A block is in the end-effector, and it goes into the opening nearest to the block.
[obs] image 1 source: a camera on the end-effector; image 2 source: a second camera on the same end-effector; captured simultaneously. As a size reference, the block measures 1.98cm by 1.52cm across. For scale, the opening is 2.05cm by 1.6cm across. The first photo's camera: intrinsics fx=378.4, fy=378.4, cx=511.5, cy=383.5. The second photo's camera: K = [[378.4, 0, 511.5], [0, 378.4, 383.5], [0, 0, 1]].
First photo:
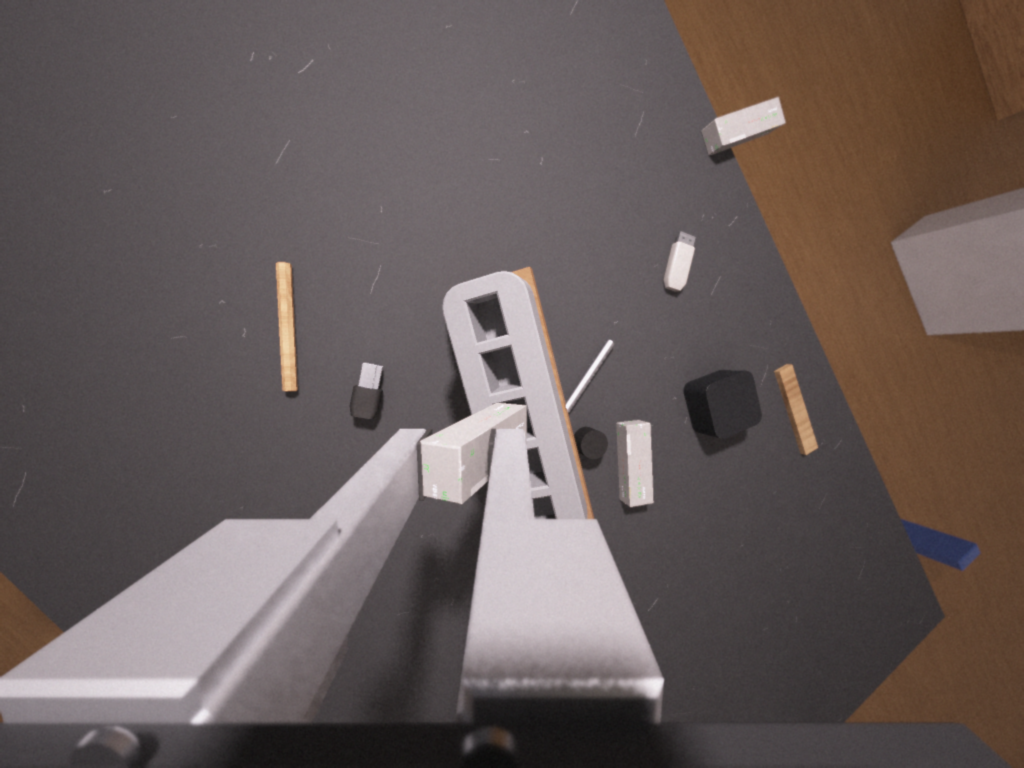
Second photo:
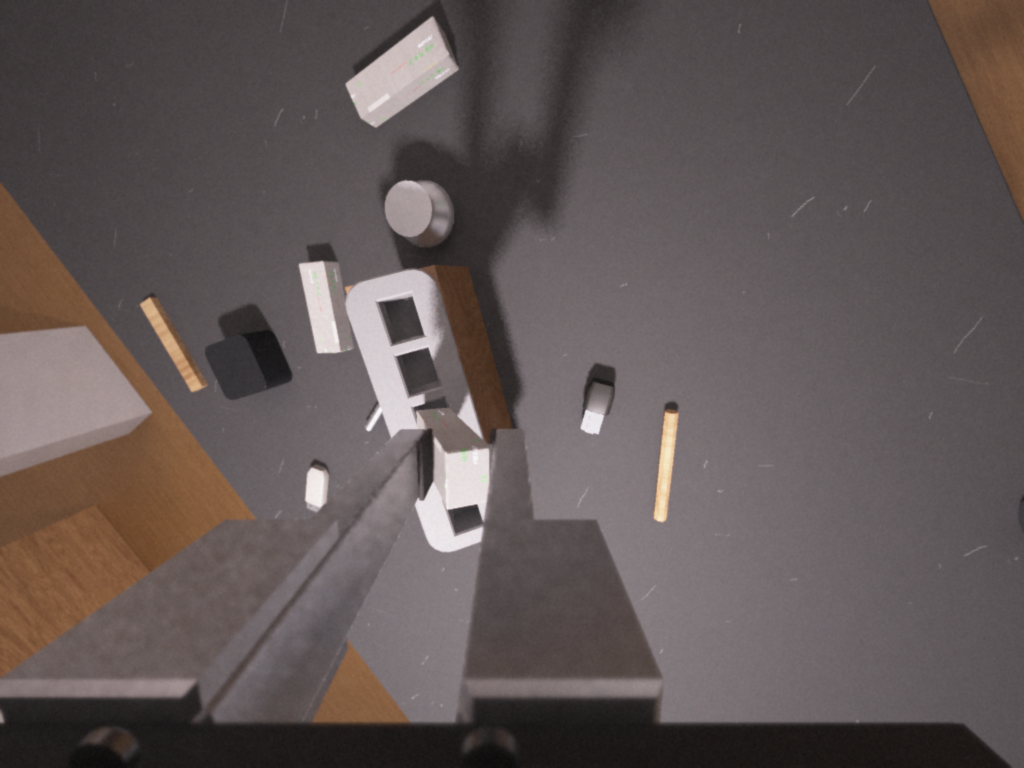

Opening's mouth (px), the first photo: (513,421)
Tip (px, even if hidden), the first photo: (511,424)
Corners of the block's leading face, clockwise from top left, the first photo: (498,403), (525,406), (525,444), (498,440)
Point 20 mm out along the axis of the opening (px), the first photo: (505,433)
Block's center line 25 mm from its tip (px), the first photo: (489,439)
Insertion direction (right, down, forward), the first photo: [0.18, -0.17, 0.97]
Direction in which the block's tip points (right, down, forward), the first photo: [0.38, -0.16, 0.91]
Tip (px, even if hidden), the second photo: (433,428)
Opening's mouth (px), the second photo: (434,421)
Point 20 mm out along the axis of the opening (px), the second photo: (434,433)
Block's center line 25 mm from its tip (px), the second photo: (444,444)
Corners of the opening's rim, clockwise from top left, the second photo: (412,407), (444,397), (456,435), (425,445)
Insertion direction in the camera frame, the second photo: [-0.18, -0.17, 0.97]
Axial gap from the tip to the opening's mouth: 9 mm
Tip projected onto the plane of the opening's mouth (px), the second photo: (433,423)
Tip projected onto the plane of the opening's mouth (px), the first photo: (515,419)
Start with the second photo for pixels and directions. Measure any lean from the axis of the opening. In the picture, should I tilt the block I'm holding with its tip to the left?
No
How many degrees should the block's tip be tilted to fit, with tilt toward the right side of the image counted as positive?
12°
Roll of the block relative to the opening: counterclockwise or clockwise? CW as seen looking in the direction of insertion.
Clockwise
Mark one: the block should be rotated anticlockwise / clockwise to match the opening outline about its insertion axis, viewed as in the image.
anticlockwise
